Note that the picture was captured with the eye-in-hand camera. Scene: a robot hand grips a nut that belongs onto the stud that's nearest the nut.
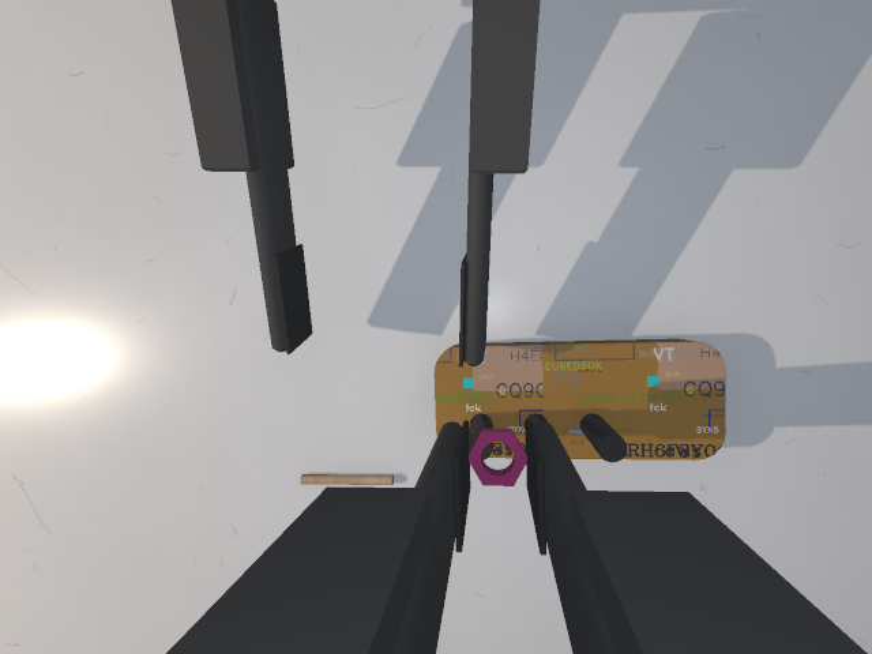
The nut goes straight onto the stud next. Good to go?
Not yet. Swing the nut's back end 8° farther from the camera, pivoting on its leading end. Move the nut 6.2 mm left and 2.6 mm farther from the camera. Then guide it straight on.
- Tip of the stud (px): [479, 447]
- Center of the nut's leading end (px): [497, 453]
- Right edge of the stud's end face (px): [492, 448]
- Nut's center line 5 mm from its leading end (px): [497, 456]
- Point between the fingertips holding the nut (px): [497, 453]
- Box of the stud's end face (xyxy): [465, 434, 492, 460]
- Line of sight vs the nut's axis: 10°
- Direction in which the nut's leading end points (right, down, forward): [0.13, 0.09, 0.99]
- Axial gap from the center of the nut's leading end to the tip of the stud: 13.0 mm
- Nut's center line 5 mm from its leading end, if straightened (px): [497, 458]
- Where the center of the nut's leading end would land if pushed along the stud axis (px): [497, 441]
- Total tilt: 8°
